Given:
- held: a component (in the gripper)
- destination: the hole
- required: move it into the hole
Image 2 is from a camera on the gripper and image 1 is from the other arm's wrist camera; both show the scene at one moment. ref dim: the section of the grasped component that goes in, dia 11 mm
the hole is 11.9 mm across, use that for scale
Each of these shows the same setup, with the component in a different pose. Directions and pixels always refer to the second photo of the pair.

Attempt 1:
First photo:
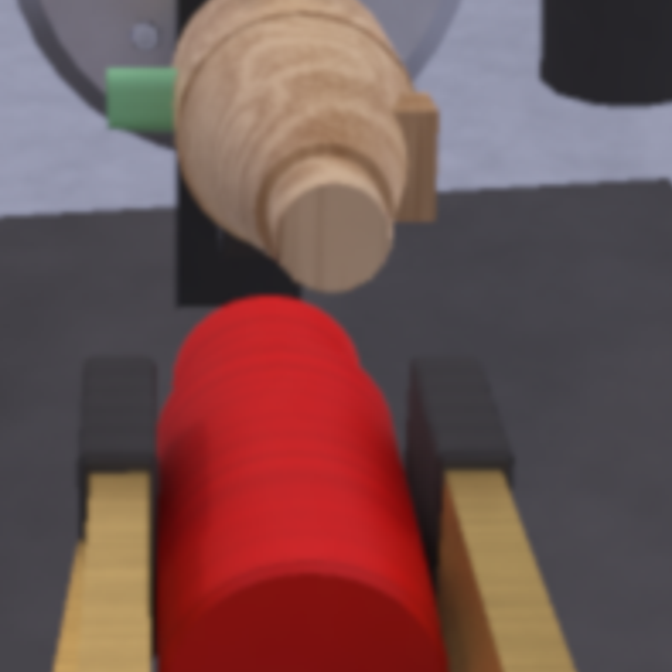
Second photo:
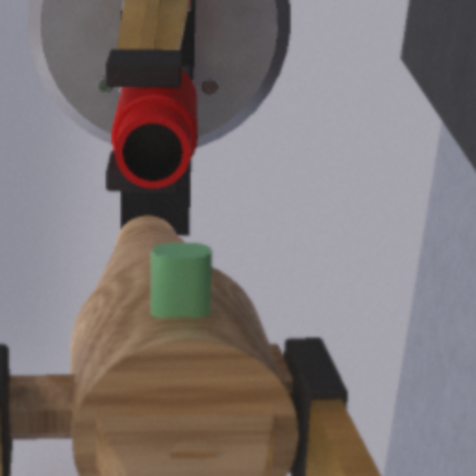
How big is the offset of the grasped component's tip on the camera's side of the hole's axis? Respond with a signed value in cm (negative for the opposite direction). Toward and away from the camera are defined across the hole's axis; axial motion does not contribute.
-0.77
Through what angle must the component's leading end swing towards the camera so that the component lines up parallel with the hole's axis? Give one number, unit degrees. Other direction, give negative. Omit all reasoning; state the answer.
1
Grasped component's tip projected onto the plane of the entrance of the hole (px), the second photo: (152, 190)

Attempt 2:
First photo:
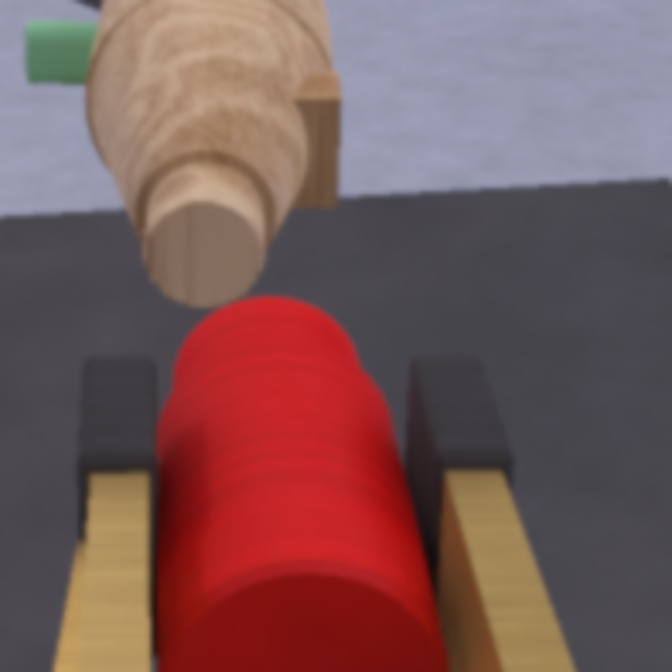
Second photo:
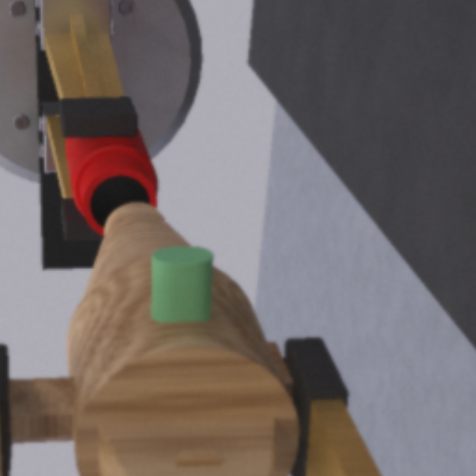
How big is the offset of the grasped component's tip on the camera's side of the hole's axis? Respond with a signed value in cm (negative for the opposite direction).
0.40
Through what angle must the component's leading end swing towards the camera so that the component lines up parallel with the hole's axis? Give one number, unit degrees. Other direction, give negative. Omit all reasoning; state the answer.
-2
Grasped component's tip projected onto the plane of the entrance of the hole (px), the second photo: (121, 183)

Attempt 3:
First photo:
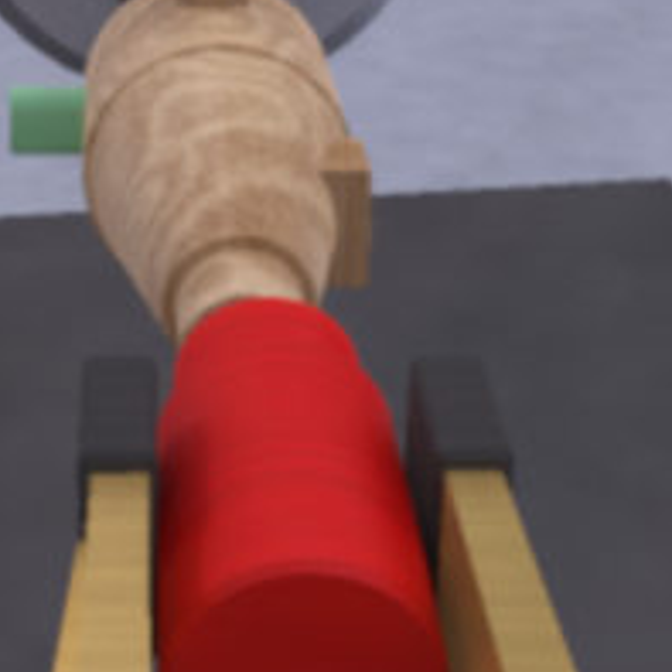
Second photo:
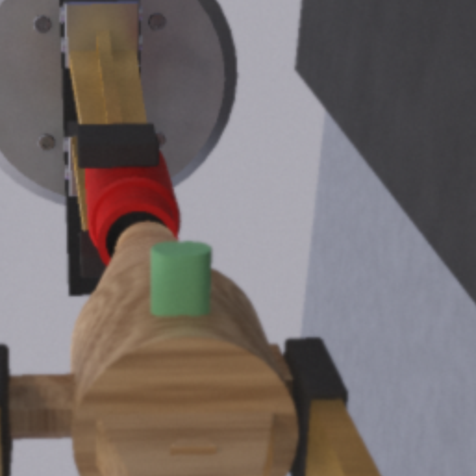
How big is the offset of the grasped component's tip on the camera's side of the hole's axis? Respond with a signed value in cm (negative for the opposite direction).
0.10
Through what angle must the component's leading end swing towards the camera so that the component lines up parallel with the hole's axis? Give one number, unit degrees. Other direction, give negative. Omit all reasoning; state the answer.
1
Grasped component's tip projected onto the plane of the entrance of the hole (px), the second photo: (143, 235)
